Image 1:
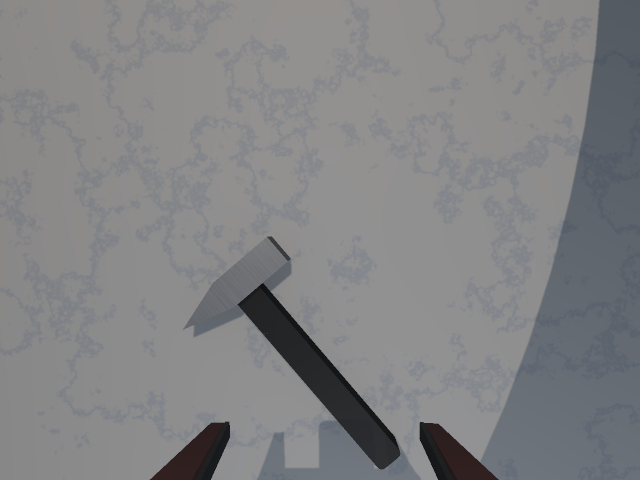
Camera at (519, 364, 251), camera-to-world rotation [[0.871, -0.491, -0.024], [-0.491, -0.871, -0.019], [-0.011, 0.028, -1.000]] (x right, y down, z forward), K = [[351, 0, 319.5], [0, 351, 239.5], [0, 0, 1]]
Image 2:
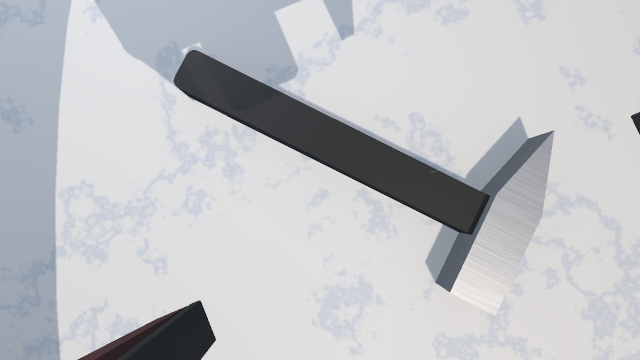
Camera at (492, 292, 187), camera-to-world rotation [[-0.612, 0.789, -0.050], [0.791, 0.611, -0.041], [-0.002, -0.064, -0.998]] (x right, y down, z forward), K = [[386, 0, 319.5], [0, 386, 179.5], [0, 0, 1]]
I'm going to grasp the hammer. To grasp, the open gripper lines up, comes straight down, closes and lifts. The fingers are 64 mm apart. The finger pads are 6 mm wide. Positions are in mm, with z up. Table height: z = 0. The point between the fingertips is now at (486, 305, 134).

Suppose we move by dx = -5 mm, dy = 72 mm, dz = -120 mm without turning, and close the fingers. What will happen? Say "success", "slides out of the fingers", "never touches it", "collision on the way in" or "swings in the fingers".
slides out of the fingers

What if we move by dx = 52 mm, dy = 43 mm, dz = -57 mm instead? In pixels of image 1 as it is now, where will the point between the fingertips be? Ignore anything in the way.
(372, 239)
